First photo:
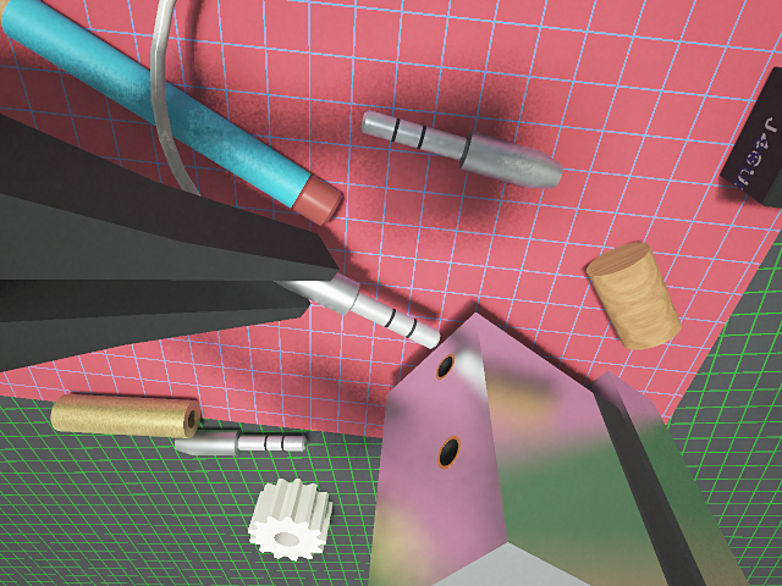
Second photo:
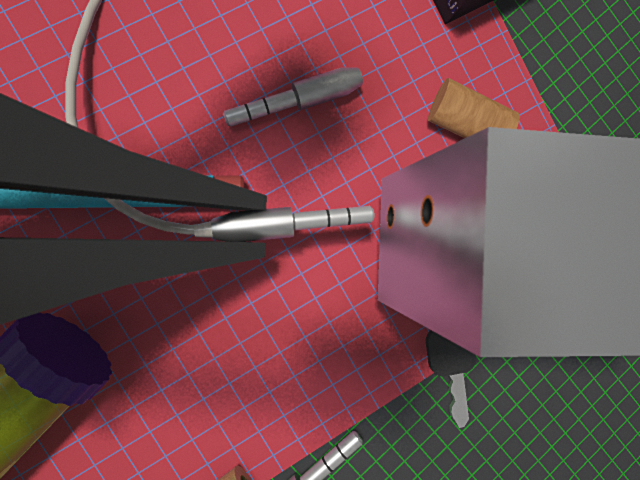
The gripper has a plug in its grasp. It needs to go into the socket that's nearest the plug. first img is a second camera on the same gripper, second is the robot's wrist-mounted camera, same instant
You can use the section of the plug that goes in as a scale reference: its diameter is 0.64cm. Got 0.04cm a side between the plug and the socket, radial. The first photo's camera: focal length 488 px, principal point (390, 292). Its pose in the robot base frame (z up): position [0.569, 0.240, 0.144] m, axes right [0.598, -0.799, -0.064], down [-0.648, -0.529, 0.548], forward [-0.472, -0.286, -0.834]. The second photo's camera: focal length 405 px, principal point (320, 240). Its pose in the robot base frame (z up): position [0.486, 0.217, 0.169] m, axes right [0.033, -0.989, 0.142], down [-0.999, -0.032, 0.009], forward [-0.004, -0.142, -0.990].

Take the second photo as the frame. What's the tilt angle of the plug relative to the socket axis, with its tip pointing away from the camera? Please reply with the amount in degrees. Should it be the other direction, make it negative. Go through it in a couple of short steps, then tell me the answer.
If it were straight, the plug would be seen about 75° from end-on
It's seen about 74° from end-on
Its tail end leans 75 - 74 = 1° towards the camera, so its tip points away from the camera
So: 1
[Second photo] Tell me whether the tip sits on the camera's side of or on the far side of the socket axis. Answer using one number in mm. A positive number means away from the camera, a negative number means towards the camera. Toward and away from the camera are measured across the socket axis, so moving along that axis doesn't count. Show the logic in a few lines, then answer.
The second photo: tip at (372, 214), socket at (390, 216)
The first photo: tip at (436, 340), socket at (445, 366)
Let g be the gap along the axis, d the offset away from the second photo's camera, and s the offset downward in the second photo
s ≈ -0.6 mm
In the second photo it looks 6.6 mm out along the axis: 0.95 g + 0.31 d = 6.6
In the first photo it looks -5.4 mm across the axis (down is positive): -0.6 d + 0.8 s = -5.4
Solving: g = 4.3 mm, d = 8.2 mm
So: 8.2
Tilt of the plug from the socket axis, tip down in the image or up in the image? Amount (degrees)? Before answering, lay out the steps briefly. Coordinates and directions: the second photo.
Tip at (372, 214)
50 mm back along its center line: (235, 227)
If it were straight, that would be at (234, 208)
The difference has a component of 18.9 px down in the image
At about 2.85 px/mm, that's 18.9 / 2.85 = 6.6 mm
Its tail end leans asin(6.6 / 50) = 8° that way, so its tip points up in the image
So: 8° up
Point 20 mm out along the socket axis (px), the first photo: (392, 333)
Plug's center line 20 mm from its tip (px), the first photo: (380, 313)
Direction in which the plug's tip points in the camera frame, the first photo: [0.87, 0.44, 0.22]
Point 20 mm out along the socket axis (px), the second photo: (334, 214)
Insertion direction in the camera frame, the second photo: [0.99, 0.03, 0.14]
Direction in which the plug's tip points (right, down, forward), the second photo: [0.98, -0.10, 0.15]
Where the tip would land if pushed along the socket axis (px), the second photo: (383, 214)
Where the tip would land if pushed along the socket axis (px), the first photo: (446, 347)
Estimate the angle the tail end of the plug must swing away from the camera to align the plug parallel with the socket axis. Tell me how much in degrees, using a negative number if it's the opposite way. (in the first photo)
-4
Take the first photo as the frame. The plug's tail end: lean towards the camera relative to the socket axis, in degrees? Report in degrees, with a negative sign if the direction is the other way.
-4
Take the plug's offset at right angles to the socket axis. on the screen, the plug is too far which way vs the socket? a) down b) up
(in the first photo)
b
